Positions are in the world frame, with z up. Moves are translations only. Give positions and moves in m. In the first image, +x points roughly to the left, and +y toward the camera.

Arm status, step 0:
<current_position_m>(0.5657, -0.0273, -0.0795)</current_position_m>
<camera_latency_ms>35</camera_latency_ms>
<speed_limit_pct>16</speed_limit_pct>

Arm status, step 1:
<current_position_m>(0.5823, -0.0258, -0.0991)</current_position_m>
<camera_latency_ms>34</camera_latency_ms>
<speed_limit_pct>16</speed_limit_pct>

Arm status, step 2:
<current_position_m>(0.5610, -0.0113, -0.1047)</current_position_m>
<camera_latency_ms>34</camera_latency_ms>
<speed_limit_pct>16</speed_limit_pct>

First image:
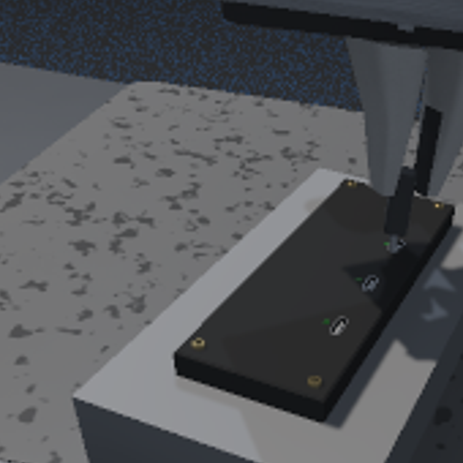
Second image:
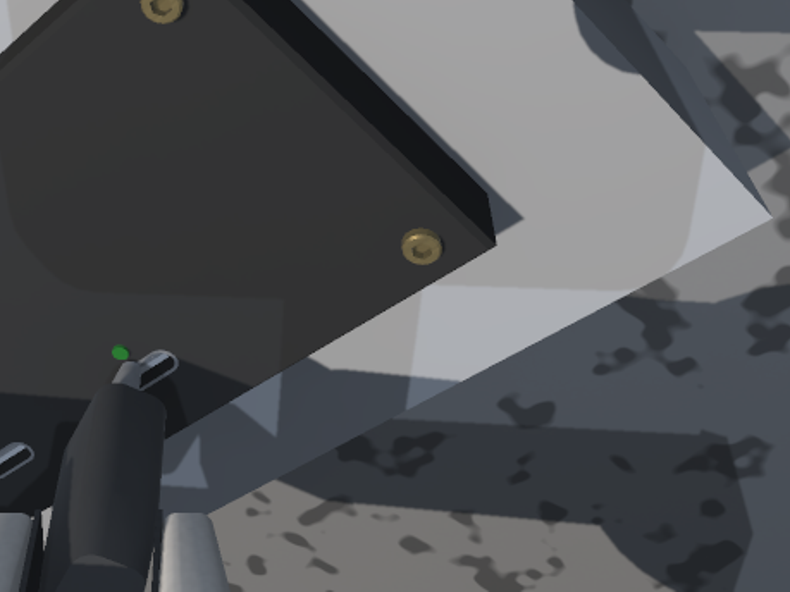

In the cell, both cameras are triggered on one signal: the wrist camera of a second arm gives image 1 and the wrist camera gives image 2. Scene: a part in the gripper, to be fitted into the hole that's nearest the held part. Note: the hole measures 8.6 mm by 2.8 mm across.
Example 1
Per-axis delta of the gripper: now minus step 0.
(-0.0047, 0.0160, -0.0252)
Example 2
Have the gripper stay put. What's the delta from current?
(0.0000, 0.0000, 0.0000)
